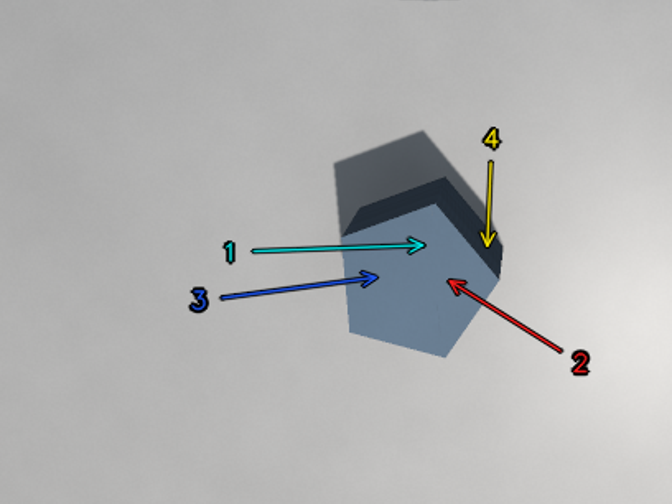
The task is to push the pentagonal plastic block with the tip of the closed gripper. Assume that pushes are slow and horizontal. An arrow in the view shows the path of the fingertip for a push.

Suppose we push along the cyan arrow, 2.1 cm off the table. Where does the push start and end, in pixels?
From (253, 251) to (422, 245)

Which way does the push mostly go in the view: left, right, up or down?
right

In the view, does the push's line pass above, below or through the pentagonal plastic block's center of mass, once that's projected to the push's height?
Above it

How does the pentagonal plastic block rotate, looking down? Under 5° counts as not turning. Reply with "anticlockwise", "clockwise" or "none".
clockwise
